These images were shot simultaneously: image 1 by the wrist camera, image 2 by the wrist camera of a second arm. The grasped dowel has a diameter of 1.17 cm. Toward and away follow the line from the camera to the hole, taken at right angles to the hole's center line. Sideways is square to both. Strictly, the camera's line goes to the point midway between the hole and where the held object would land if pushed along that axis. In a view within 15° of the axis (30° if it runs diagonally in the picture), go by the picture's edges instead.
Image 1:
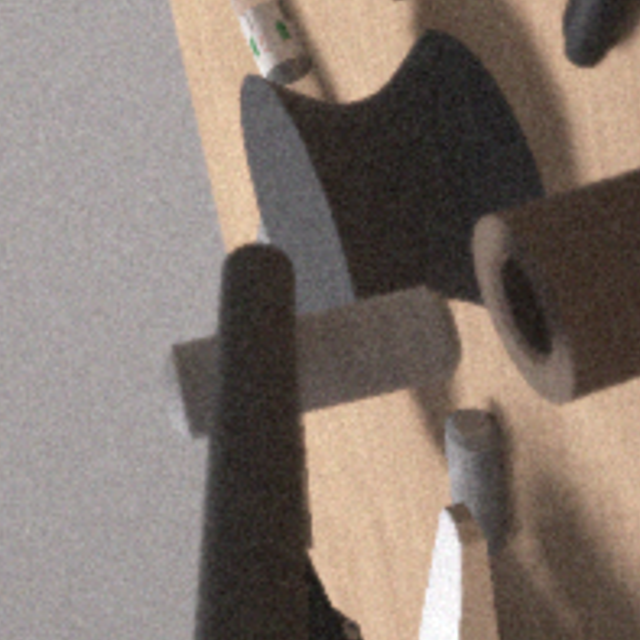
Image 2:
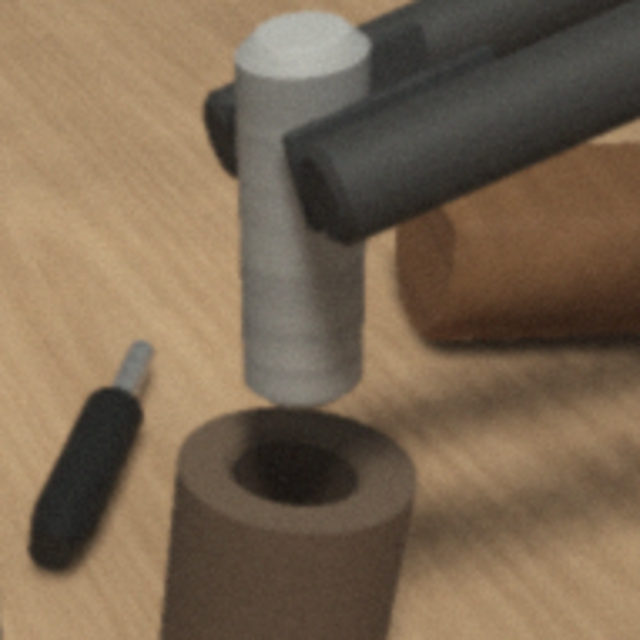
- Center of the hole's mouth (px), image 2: (296, 466)
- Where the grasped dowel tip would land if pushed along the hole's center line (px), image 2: (291, 467)
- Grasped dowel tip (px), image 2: (302, 388)
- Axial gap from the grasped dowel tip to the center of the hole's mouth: 9.5 mm
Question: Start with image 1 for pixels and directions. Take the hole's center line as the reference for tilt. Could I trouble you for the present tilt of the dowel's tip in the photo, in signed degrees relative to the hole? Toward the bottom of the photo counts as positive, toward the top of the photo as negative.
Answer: +4.7°
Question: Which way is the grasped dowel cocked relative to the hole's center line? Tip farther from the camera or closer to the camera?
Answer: Closer
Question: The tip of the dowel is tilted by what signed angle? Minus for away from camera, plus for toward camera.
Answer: +6.1°
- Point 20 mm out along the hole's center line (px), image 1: (377, 355)
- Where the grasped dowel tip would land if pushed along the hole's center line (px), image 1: (518, 306)
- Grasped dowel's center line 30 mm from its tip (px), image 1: (225, 381)
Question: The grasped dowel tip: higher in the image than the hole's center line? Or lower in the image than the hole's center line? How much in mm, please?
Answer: Higher, 0.3 mm
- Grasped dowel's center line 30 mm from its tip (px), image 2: (301, 111)
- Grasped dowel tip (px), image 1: (451, 328)
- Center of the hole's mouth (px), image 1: (520, 308)
